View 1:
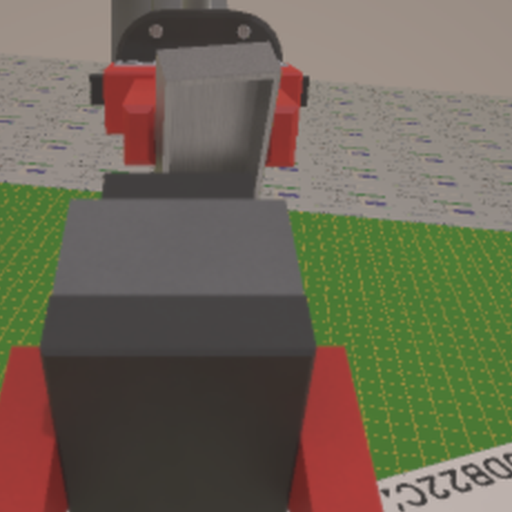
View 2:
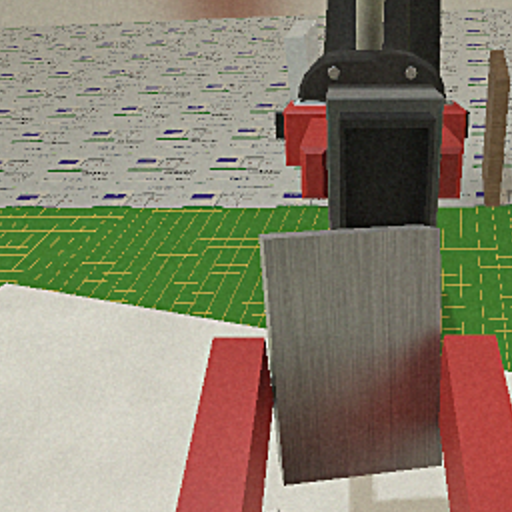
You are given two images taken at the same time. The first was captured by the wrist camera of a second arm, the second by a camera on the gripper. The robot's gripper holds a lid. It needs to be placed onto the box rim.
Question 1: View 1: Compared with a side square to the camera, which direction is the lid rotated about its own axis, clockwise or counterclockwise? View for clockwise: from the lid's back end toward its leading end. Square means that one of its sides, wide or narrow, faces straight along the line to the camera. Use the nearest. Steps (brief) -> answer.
Across its leading end, its midline runs from (163, 153) to (269, 143)
Square to the camera, that would run from (166, 168) to (269, 127)
So it's rolled about 20° counterclockwise
=> Counterclockwise

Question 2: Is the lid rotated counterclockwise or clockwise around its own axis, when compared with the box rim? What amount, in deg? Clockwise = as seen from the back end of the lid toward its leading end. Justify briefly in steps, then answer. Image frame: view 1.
Across its leading end, its midline runs from (163, 153) to (269, 143)
Matched to the box rim, that would run from (163, 154) to (269, 142)
So it's rolled about 1° counterclockwise
=> 1° counterclockwise

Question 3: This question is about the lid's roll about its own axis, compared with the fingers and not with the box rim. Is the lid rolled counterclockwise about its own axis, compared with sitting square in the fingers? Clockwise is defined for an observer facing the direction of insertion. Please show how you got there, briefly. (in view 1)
Across its leading end, its midline runs from (163, 153) to (269, 143)
Square in the fingers, that would run from (163, 155) to (269, 141)
So it's rolled about 2° counterclockwise
=> Yes

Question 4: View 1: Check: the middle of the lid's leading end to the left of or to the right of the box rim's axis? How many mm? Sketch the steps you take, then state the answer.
Leading end at (217, 148), box rim at (178, 266)
Gap along the axis ≈ 69.0 mm
Pushed straight on, it lands at (230, 316)
Its miss has a component of 49.8 px right
Scale that way ≈ 5.26 px/mm
Offset = 49.8 / 5.26 = 9.5 mm
=> 9.5 mm right

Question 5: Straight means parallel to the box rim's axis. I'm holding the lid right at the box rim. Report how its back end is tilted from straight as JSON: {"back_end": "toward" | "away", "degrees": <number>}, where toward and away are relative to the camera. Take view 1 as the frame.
{"back_end": "toward", "degrees": 13}

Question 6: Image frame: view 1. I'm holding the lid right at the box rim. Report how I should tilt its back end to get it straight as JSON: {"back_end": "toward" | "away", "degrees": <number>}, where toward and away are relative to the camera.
{"back_end": "away", "degrees": 13}

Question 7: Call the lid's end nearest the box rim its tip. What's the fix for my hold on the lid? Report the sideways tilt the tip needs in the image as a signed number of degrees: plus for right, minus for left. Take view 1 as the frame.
-10°

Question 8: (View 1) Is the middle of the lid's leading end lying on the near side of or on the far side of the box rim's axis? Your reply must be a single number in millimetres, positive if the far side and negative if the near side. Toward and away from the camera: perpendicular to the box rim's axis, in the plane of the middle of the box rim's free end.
12.3

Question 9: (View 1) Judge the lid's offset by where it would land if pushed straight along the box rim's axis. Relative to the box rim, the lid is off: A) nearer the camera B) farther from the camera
B
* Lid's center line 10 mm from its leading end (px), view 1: (208, 123)
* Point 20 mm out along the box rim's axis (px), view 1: (178, 208)
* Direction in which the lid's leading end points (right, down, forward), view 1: [0.19, 0.83, -0.52]
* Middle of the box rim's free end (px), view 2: (385, 194)
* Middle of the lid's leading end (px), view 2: (346, 345)
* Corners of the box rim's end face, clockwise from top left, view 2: (339, 118), (435, 118), (427, 262), (340, 262)
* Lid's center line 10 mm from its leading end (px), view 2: (356, 358)
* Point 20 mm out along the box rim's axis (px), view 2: (389, 213)
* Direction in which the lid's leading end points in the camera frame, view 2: [-0.20, -0.28, 0.94]
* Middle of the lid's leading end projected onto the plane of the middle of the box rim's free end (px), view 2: (348, 237)

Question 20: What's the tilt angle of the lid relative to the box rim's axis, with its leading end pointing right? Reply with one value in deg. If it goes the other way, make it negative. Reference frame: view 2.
-11

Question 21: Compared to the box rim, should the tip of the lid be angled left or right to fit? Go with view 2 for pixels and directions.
Right.
